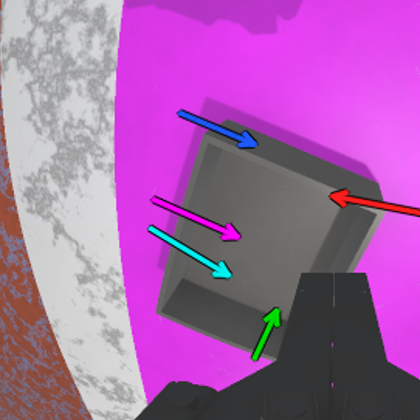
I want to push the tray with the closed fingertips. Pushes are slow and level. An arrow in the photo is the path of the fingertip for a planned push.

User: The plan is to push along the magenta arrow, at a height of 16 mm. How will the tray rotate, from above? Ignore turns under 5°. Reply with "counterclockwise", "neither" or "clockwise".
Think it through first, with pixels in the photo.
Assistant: The push goes from (153, 199) to (237, 236).
In the photo, it goes mostly right.
The center of mass is at (263, 247).
The push's line passes through the center of mass.
Pushing right, through the center of mass, slides it with almost no turn.
Answer: neither
